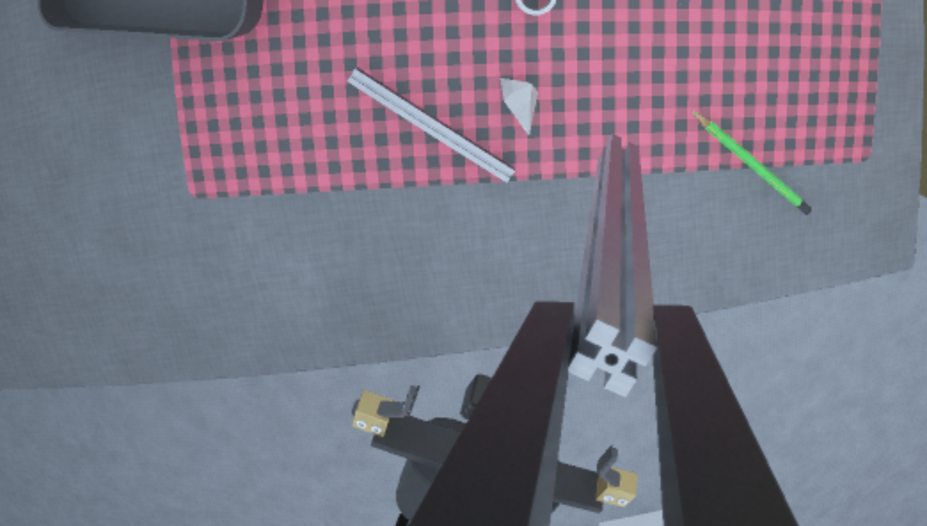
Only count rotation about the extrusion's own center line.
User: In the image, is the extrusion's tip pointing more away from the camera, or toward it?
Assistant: away

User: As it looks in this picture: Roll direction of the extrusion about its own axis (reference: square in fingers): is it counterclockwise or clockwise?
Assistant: clockwise
